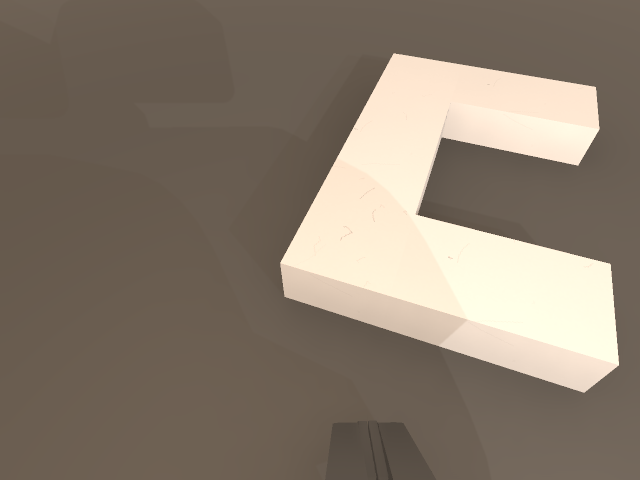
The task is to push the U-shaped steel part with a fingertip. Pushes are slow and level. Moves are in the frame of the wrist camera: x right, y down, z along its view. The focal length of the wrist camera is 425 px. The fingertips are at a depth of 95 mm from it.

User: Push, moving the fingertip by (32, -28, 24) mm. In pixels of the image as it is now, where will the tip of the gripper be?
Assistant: (473, 293)

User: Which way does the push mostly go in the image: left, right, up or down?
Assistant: up

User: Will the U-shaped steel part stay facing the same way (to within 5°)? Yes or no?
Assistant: No

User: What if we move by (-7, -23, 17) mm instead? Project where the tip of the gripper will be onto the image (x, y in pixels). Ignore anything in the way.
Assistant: (333, 316)

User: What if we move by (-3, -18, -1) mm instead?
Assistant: (355, 352)

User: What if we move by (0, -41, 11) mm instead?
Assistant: (362, 249)

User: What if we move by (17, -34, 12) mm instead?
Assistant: (427, 275)

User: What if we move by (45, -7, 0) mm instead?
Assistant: (567, 404)
